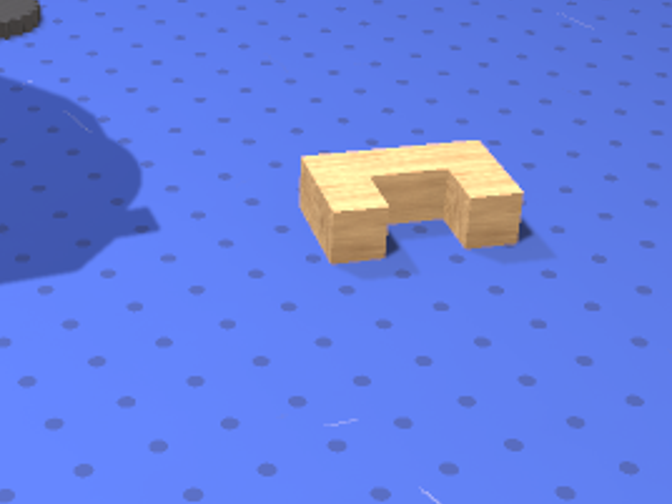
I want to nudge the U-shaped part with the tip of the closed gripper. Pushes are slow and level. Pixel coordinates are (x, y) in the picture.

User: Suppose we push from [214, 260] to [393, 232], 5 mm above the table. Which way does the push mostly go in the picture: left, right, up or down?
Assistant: right

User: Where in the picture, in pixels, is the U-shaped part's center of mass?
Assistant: [405, 195]

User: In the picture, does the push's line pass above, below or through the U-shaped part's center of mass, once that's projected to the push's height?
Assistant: Below it

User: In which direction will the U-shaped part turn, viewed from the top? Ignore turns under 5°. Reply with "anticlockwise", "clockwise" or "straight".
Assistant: anticlockwise
